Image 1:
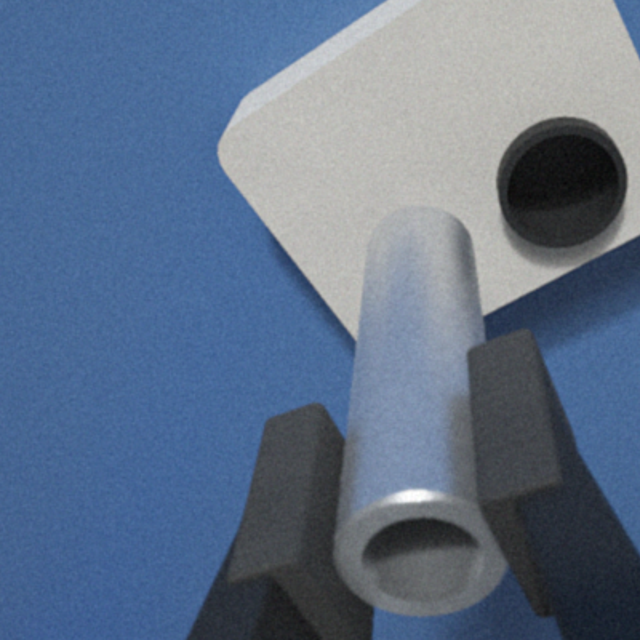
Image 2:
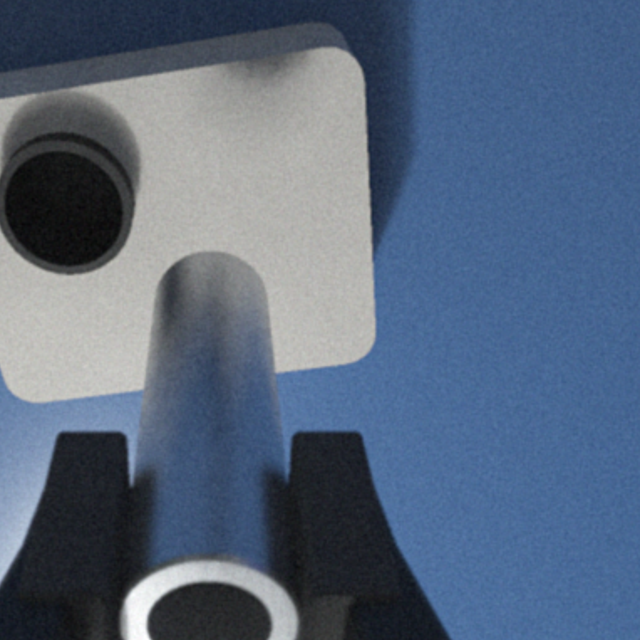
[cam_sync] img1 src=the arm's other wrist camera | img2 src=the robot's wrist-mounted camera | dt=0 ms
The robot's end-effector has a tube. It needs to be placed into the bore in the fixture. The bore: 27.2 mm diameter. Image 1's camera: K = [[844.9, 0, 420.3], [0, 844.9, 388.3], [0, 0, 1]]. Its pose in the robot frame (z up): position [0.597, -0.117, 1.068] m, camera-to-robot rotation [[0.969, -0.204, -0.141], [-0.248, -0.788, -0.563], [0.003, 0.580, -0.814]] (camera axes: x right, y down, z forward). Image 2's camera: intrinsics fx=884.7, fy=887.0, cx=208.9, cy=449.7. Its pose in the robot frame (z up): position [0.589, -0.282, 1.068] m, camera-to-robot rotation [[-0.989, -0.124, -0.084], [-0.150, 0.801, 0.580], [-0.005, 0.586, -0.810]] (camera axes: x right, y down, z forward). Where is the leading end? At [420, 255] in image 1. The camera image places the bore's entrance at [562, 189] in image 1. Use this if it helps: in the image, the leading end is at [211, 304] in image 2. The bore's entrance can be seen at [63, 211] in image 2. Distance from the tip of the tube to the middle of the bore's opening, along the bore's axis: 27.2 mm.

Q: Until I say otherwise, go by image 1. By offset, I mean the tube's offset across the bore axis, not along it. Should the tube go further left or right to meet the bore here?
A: right
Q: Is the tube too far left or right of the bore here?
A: left
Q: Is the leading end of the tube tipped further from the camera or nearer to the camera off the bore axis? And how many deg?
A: 0.0°
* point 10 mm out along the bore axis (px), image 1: [568, 206]
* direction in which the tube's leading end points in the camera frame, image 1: [0.00, -0.58, 0.81]
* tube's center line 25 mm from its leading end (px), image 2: [210, 365]
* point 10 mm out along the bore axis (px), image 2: [57, 227]
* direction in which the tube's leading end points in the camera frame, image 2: [0.00, -0.59, 0.81]
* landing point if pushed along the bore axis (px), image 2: [211, 251]
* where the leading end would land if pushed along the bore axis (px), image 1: [420, 205]
